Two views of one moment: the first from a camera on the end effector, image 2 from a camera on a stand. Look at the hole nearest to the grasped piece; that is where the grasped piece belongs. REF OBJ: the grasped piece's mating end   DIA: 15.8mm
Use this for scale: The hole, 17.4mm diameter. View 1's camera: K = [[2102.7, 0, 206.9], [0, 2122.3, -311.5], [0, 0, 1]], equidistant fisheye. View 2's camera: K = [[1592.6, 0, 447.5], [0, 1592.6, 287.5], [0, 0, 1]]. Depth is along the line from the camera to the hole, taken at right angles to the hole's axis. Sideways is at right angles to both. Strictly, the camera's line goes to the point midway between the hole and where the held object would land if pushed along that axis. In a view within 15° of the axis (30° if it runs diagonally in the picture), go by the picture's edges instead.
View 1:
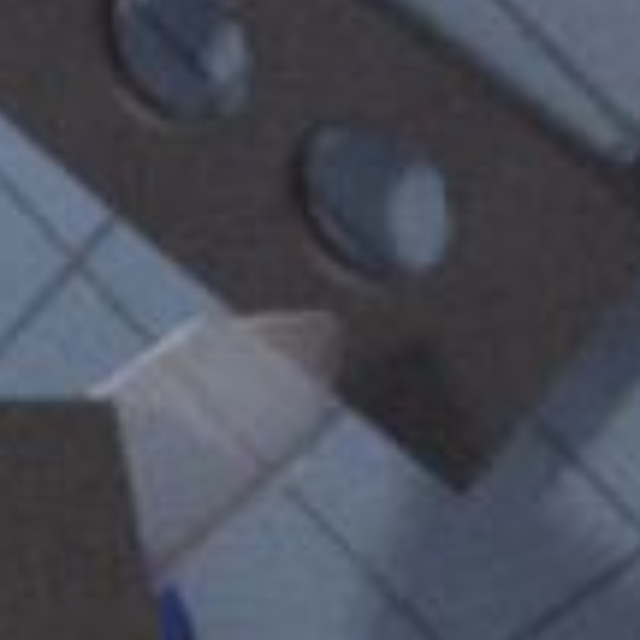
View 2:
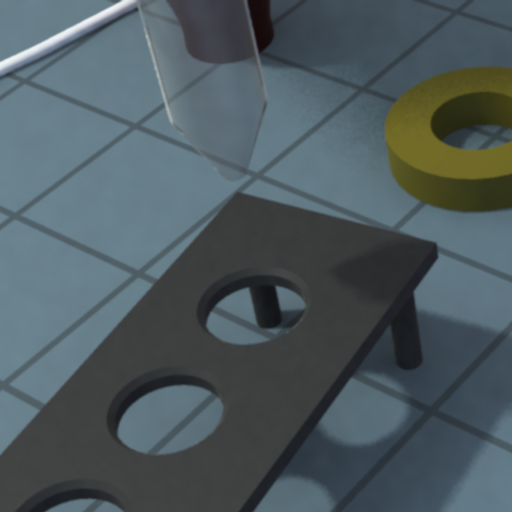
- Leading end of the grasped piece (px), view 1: (328, 330)
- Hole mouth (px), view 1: (365, 209)
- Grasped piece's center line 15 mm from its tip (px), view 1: (233, 405)
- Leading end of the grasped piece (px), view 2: (234, 173)
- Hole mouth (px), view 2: (253, 304)
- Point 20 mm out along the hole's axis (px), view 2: (233, 213)
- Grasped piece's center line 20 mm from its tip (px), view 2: (210, 76)
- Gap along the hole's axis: 22 mm
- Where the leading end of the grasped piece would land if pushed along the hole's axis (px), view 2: (257, 273)
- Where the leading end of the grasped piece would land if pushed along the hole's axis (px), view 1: (436, 228)
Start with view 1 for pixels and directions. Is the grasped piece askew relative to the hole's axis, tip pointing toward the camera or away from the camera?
Toward
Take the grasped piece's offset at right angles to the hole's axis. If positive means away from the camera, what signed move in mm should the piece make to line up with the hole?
+5 mm
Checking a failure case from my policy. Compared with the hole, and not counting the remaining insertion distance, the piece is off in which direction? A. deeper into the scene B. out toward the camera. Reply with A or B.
B
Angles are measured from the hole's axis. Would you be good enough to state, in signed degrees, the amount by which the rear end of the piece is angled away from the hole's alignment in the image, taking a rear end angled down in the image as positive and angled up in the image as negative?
-3°
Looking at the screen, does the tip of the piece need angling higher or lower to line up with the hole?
Higher
